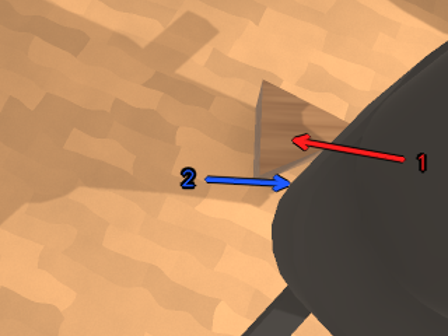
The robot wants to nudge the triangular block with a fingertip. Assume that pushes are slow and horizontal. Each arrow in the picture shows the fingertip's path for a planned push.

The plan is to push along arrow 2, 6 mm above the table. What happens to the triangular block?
It slides, and turns counterclockwise by about 60° (seen from above).
